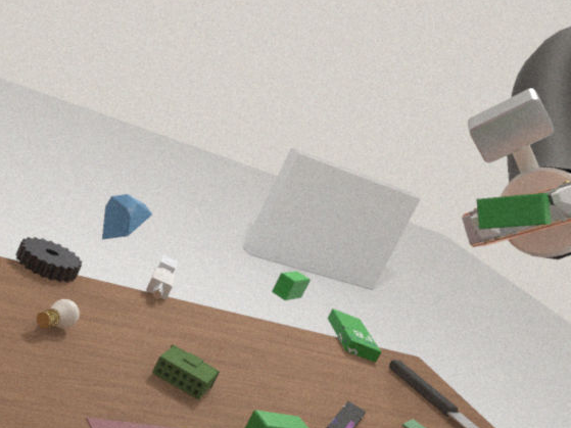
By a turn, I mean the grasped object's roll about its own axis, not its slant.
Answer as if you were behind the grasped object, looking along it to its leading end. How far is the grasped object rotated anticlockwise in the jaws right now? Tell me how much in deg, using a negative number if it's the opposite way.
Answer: 12

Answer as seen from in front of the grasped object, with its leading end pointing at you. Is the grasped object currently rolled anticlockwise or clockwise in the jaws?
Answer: Clockwise
